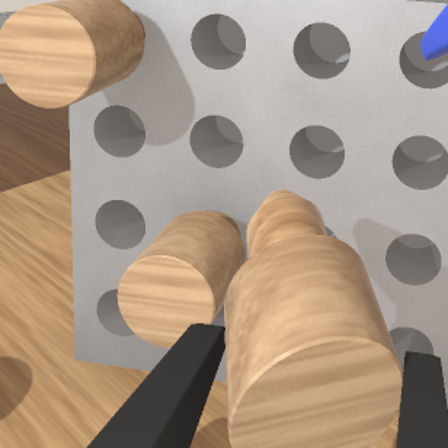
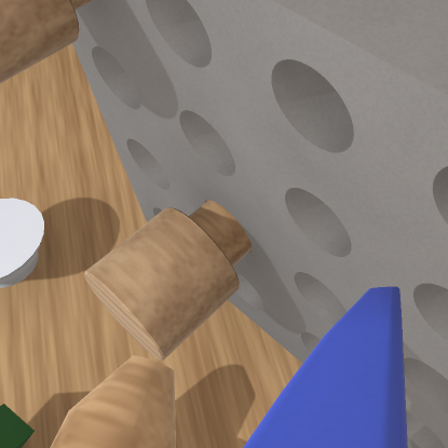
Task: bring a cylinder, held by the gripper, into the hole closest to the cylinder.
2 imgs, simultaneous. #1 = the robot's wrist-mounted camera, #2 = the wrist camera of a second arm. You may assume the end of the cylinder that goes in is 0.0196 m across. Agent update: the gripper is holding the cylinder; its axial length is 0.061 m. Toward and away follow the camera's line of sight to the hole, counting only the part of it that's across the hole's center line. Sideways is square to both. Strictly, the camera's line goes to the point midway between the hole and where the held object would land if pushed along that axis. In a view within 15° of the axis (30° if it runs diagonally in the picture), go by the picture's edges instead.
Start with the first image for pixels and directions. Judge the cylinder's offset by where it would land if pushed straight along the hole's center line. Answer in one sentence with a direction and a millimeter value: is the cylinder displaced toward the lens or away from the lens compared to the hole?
It is displaced 4.0 mm toward the lens.

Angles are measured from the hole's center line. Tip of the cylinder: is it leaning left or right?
Left.

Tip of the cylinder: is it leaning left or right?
Left.

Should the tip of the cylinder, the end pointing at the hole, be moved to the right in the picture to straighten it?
Yes
